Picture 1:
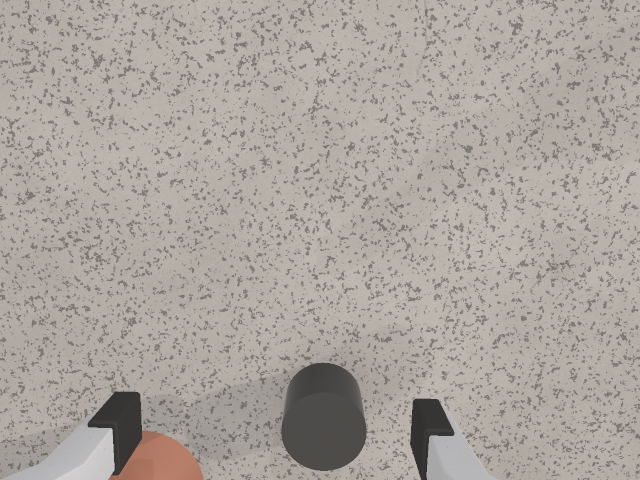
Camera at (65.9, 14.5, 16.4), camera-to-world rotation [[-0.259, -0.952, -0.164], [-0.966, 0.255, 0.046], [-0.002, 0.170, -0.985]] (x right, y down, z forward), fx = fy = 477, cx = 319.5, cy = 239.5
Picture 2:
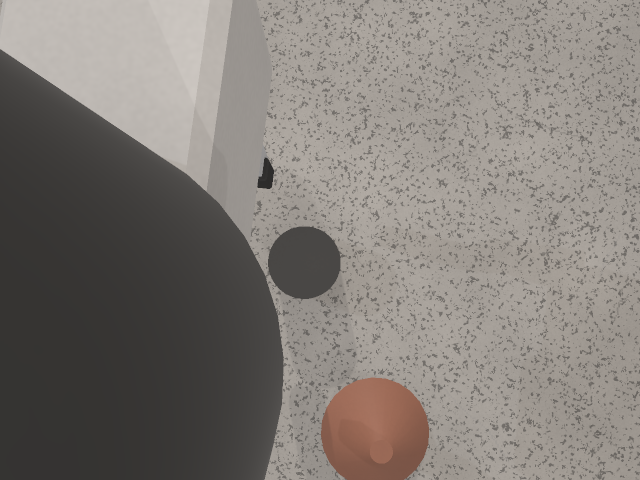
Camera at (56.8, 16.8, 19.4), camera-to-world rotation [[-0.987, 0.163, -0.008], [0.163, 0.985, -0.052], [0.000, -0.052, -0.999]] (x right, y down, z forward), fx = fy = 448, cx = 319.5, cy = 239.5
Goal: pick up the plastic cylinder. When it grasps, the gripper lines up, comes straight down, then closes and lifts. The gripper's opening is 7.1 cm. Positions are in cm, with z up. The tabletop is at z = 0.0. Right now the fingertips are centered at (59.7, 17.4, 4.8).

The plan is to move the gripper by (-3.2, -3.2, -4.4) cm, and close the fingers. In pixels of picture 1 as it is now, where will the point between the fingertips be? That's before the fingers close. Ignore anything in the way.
(395, 410)

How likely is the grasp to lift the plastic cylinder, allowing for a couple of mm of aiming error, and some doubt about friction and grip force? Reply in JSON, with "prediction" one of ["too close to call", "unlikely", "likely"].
{"prediction": "unlikely"}

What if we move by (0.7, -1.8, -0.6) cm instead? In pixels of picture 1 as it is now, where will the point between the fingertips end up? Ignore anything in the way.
(335, 368)

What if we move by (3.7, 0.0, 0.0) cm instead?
(236, 287)

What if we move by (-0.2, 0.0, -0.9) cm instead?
(281, 407)

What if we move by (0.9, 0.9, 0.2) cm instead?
(232, 401)

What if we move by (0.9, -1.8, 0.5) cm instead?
(334, 380)

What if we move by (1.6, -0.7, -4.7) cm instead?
(295, 302)

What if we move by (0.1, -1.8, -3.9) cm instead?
(336, 344)
